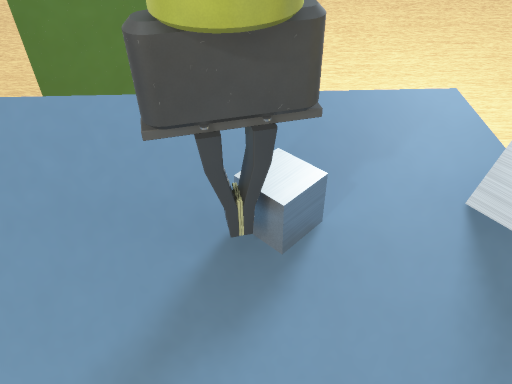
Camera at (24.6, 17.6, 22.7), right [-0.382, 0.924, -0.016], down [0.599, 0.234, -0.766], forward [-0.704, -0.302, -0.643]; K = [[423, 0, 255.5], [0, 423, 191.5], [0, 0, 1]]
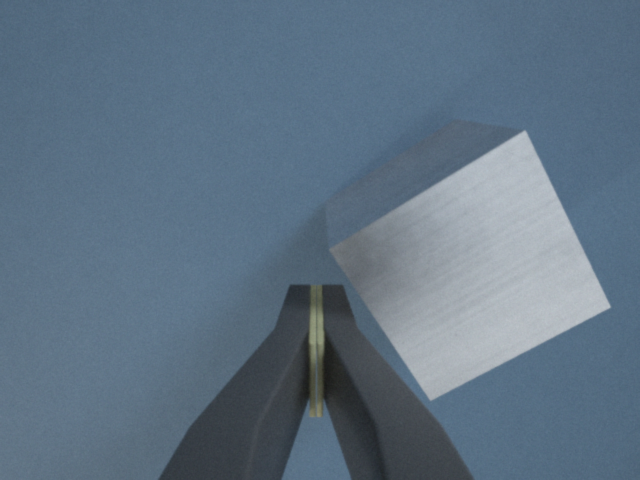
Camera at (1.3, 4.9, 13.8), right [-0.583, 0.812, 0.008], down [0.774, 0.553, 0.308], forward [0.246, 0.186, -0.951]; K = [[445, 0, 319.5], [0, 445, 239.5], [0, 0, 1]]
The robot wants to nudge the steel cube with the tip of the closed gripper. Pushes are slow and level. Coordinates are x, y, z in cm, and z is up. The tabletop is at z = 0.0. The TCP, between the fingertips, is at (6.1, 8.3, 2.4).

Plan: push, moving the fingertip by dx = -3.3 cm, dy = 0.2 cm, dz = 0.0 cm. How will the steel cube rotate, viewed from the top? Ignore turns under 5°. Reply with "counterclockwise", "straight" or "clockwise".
clockwise
